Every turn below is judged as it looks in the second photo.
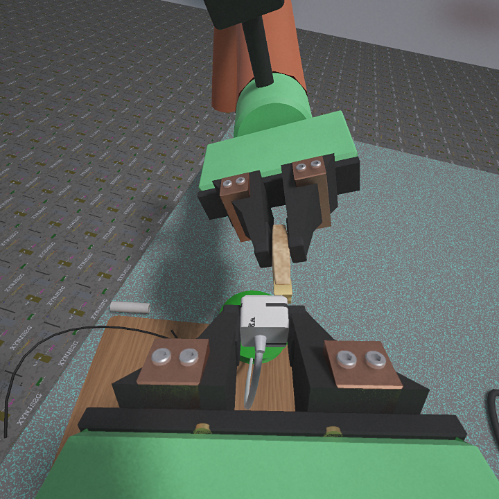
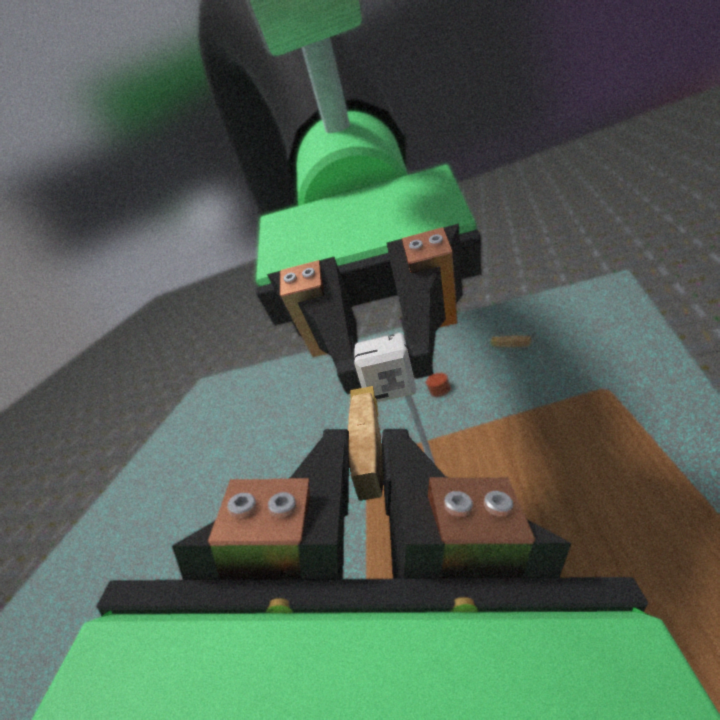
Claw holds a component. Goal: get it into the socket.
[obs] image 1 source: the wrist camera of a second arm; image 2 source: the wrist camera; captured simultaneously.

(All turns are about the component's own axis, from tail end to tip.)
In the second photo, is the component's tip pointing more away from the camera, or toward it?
Away
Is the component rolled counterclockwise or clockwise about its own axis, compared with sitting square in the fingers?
Counterclockwise
